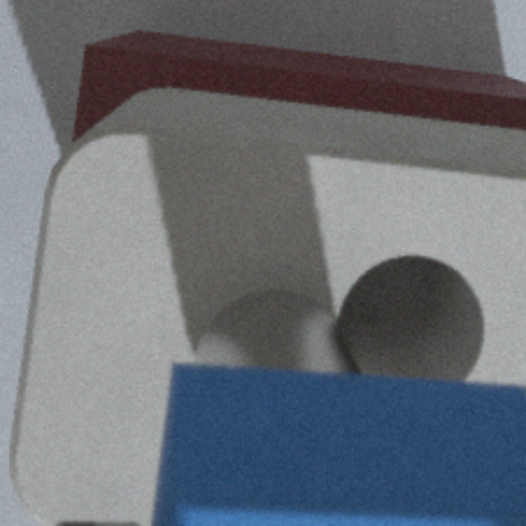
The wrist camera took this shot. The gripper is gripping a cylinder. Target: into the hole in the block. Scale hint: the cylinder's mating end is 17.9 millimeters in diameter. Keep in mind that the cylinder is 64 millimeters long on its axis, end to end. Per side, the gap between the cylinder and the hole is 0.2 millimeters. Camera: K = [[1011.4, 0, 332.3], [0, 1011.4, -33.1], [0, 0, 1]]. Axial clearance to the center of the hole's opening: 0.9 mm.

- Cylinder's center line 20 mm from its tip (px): [291, 431]
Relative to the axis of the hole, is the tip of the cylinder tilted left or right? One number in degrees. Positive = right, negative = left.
-6
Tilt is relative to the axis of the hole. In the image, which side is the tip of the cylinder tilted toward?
Left
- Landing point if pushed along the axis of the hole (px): [268, 357]
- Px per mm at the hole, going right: 8.2
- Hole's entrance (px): [410, 330]
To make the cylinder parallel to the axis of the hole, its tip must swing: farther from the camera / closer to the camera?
Farther
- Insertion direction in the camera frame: [-0.07, 0.03, 1.00]
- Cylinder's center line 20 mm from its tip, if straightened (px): [270, 431]
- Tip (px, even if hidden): [268, 359]
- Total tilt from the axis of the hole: 6°
